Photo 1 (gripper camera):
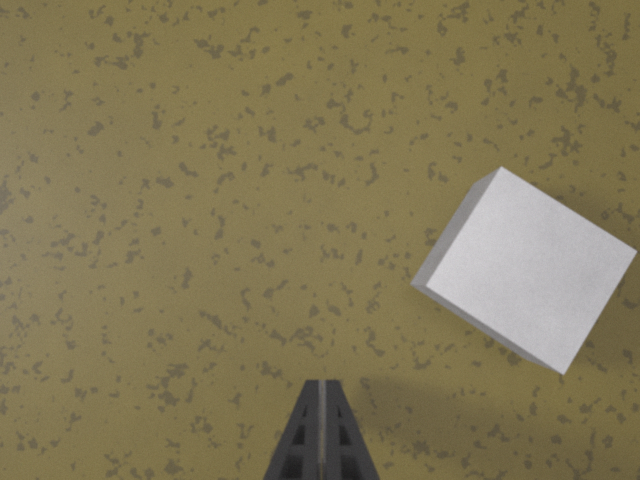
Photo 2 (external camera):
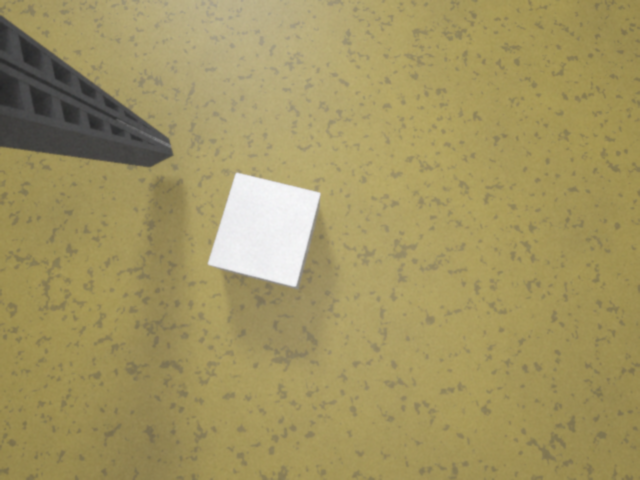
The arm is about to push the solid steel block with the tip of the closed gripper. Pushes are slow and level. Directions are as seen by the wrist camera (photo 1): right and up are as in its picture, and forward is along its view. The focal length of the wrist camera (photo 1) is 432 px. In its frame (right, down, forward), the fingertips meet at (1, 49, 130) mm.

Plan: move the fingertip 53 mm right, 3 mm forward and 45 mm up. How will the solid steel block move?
It slides, and turns clockwise by about 35° (seen from above).

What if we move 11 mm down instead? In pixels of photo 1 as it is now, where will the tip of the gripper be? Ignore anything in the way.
(323, 439)

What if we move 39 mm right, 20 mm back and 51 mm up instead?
(475, 233)
